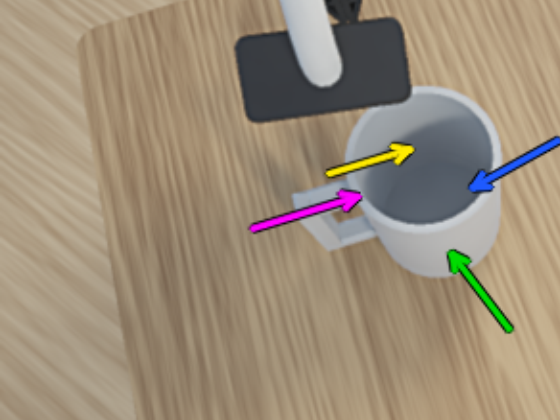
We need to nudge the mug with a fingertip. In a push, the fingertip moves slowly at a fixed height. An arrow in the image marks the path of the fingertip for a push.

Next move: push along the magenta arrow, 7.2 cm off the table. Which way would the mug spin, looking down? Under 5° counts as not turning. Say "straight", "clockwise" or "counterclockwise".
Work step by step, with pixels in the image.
The push goes from (253, 228) to (357, 196).
In the image, it goes mostly right.
The center of mass is at (421, 197). Projected to the push's height, it's at (415, 180).
The push's line passes through the center of mass.
Pushing right, through the center of mass, slides it with almost no turn.
Answer: straight
